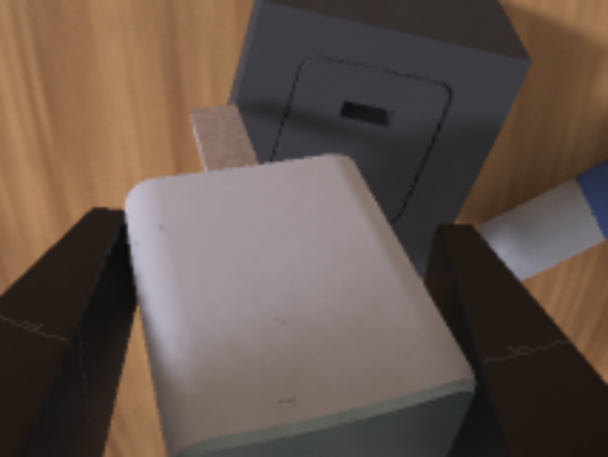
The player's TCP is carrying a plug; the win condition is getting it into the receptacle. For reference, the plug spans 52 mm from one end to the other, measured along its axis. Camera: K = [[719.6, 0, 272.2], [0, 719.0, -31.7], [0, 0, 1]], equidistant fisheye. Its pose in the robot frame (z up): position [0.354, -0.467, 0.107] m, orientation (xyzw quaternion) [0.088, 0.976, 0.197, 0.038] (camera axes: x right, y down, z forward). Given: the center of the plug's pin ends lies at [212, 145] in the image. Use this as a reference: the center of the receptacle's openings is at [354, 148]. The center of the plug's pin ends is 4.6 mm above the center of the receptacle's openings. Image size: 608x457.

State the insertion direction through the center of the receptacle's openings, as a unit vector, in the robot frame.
[0.00, 0.00, -1.00]

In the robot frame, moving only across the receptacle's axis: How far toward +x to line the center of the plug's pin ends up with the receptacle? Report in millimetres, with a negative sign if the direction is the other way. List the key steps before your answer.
Move to the right ≈ 20.3 mm, along [-0.98, 0.21, 0.00]
Move away from the viewer ≈ 2.8 mm, along [0.21, 0.98, 0.00]
x: 20.3 × -0.98 + 2.8 × 0.21 = -19.3 mm
So: -19.3

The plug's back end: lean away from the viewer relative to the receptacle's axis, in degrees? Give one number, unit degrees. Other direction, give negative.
1

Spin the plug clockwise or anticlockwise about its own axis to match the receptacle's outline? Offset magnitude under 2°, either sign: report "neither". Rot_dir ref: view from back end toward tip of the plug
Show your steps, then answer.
Across its tip, its midline runs from [190, 148] to [234, 143]
Matched to the receptacle, that would run from [191, 144] to [234, 146]
So it's rolled about 12° anticlockwise
So: clockwise

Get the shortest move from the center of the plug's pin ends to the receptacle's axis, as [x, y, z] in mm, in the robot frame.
[-19.2, 7.0, 0.0]

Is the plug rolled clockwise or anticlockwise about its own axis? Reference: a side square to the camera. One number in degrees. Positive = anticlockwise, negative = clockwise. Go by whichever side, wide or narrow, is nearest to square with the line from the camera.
-13

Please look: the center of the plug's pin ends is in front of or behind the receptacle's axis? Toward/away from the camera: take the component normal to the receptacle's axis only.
in front

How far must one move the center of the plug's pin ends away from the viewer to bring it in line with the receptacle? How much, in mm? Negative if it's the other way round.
2.8
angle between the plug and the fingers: 18°
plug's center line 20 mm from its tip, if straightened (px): [194, 246]
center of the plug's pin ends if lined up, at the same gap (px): [355, 167]
